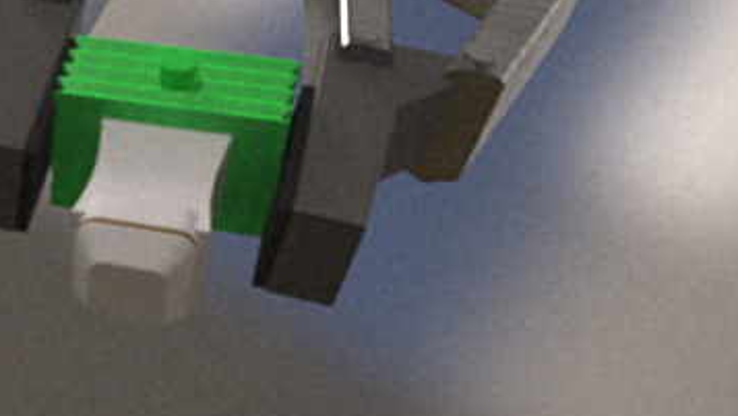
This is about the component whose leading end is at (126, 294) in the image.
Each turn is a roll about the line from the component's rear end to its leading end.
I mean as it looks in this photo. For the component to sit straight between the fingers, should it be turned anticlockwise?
No

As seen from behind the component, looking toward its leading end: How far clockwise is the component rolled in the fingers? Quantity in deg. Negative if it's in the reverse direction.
+5

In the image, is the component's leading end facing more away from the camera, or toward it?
Toward
